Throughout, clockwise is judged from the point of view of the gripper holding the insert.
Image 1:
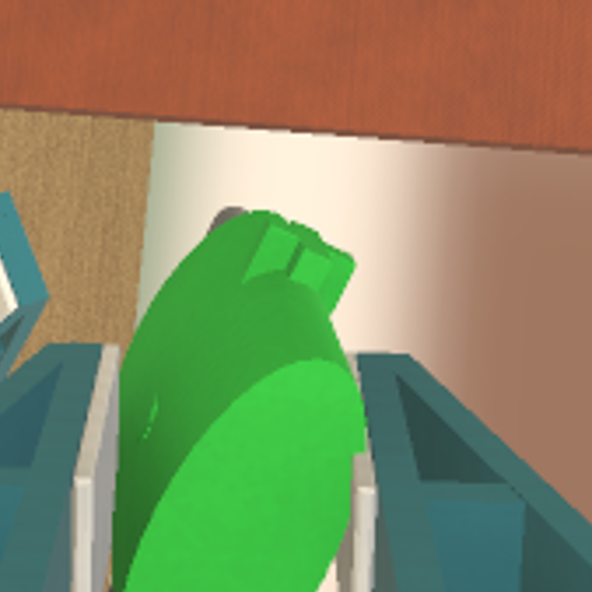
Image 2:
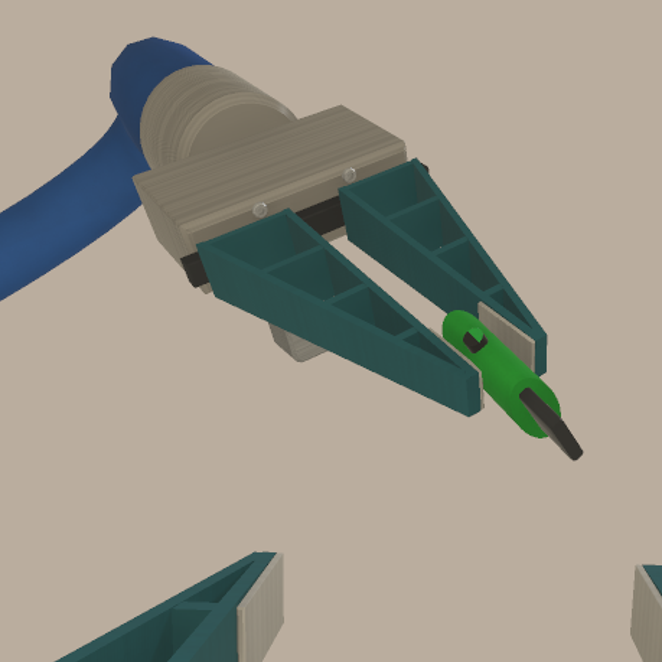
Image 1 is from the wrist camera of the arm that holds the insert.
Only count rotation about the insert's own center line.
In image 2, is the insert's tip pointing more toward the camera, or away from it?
toward
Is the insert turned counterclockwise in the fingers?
no
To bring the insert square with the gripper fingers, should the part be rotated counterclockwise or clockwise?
counterclockwise
